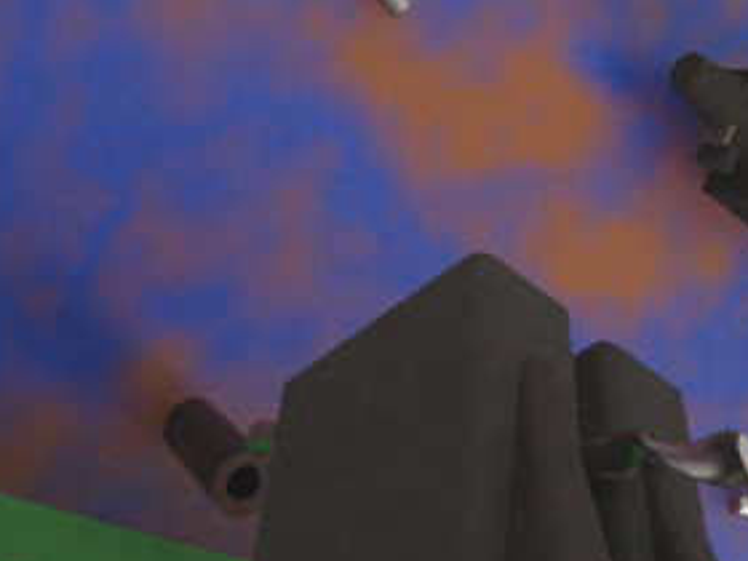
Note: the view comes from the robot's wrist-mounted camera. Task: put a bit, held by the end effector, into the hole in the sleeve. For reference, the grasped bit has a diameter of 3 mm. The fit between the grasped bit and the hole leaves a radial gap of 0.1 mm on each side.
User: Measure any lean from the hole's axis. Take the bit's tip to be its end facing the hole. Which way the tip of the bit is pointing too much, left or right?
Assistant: It points too much to the left.

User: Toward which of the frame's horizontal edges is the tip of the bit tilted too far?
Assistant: Toward the bottom edge

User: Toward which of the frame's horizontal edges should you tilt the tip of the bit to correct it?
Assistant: Toward the top edge

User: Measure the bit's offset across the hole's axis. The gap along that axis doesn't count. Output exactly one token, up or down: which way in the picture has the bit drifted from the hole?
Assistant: up

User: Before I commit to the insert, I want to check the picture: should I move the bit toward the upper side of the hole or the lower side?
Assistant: Move it toward the lower side in the picture.
